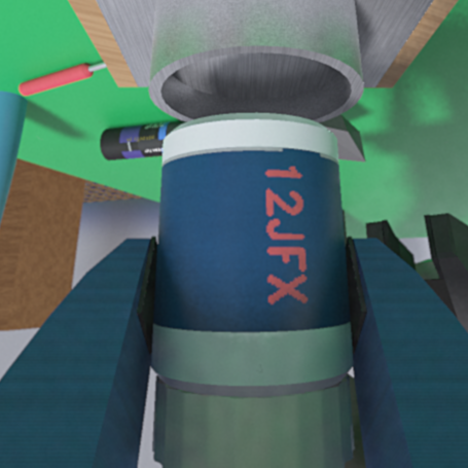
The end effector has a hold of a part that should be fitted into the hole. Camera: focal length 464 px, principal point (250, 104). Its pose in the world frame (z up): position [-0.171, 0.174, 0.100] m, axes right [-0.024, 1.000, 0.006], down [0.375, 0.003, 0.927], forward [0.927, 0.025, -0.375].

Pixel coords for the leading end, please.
(250, 136)
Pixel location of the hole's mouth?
(256, 97)
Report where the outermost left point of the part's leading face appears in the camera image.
(173, 137)
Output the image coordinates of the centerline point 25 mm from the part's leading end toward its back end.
(251, 248)
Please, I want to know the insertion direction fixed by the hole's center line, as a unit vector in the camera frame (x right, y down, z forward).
[-0.01, -0.93, 0.38]
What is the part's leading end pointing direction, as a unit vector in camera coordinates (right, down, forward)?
[-0.01, -0.94, 0.33]
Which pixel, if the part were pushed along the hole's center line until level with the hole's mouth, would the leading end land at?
(250, 89)
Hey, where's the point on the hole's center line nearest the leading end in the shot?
(256, 143)
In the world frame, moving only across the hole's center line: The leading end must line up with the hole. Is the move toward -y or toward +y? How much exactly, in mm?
+y, 1.7 mm
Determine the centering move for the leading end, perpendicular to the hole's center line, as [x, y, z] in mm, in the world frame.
[5.0, 1.7, 0.0]
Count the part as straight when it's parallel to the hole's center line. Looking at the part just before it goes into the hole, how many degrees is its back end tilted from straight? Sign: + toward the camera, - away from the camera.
-2.9°
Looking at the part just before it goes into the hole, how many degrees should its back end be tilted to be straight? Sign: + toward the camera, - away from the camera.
+2.9°
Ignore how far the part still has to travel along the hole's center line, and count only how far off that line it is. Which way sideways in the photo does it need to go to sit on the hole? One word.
right
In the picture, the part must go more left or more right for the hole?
More right
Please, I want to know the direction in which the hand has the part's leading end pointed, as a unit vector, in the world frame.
[-0.05, 0.00, -1.00]
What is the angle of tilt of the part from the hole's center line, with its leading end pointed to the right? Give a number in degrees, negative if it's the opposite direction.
-0.1
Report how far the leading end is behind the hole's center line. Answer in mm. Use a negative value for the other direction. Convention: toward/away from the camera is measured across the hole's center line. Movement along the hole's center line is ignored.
-5.1
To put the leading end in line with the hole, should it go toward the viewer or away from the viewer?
Away
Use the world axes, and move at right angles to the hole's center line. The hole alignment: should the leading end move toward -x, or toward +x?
+x
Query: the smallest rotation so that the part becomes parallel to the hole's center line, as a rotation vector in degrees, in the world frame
[0, -3, 0]
